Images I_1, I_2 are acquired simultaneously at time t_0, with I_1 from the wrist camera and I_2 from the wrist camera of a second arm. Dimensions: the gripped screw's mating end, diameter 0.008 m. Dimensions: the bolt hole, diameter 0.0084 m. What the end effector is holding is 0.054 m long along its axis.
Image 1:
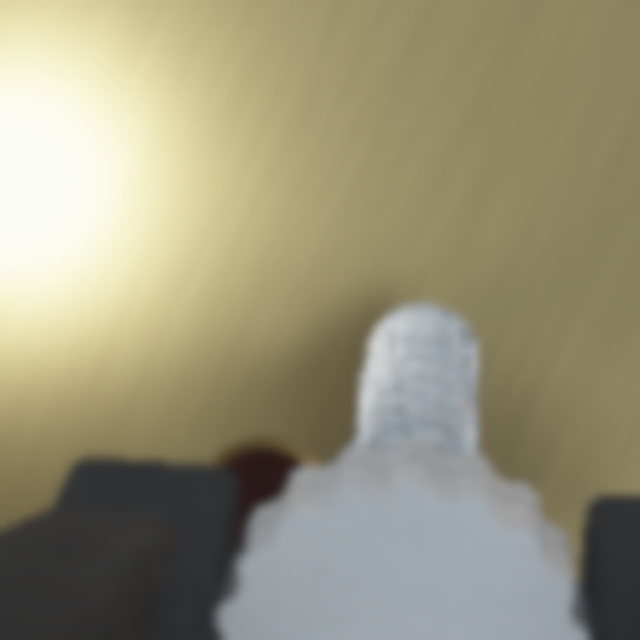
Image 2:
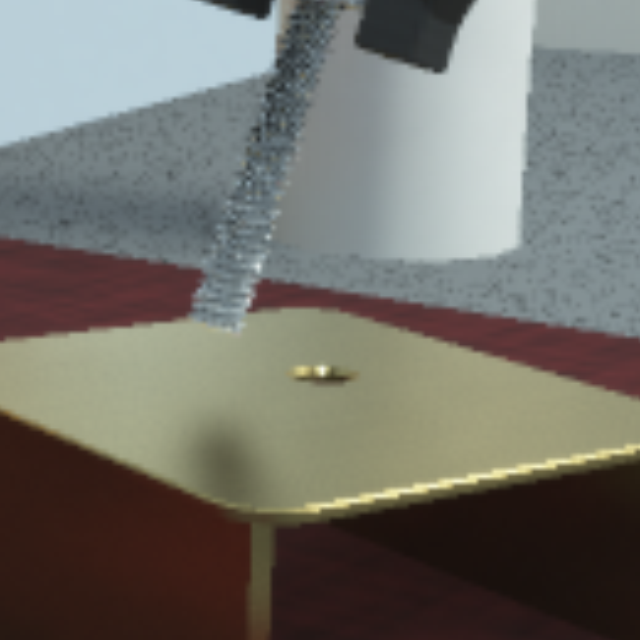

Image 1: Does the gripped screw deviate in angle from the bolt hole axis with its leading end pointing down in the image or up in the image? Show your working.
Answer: Leading end at (423, 353)
30 mm back along its center line: (412, 496)
If it were straight, that would be at (509, 390)
The difference has a component of 107.2 px down in the image
At about 16.47 px/mm, that's 107.2 / 16.47 = 6.5 mm
Its back end leans asin(6.5 / 30) = 13° that way, so its leading end points up in the image
Answer: Up

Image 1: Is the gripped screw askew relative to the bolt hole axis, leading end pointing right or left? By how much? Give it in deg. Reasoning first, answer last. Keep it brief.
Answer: Leading end at (423, 353)
30 mm back along its center line: (412, 496)
If it were straight, that would be at (509, 390)
The difference has a component of 91.6 px left
At about 16.26 px/mm, that's 91.6 / 16.26 = 5.6 mm
Its back end leans asin(5.6 / 30) = 11° that way, so its leading end points right
Answer: Right, 11°

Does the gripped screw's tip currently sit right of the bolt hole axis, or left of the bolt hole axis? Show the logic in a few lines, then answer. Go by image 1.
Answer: Leading end at (423, 353), bolt hole at (264, 503)
Gap along the axis ≈ 7.4 mm
Pushed straight in, it lands at (406, 346)
Its miss has a component of 141.9 px right
Scale that way ≈ 13.09 px/mm
Offset = 141.9 / 13.09 = 10.8 mm
Answer: Right

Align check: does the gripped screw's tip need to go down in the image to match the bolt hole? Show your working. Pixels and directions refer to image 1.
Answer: Leading end at (423, 353), bolt hole at (264, 503)
Gap along the axis ≈ 7.4 mm
Pushed straight in, it lands at (406, 346)
Its miss has a component of 155.2 px up in the image
Scale that way ≈ 13.13 px/mm
Offset = 155.2 / 13.13 = 11.8 mm
Answer: Yes
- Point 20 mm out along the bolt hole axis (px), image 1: (295, 543)
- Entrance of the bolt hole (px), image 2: (322, 374)
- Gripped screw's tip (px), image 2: (214, 327)
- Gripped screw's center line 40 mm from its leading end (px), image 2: (303, 48)
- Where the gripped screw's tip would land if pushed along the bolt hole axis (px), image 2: (212, 380)

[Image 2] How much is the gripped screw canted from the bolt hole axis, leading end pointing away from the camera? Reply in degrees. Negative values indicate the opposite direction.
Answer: -6

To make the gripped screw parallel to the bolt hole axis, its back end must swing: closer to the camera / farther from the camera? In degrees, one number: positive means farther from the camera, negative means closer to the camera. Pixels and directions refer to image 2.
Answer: -6
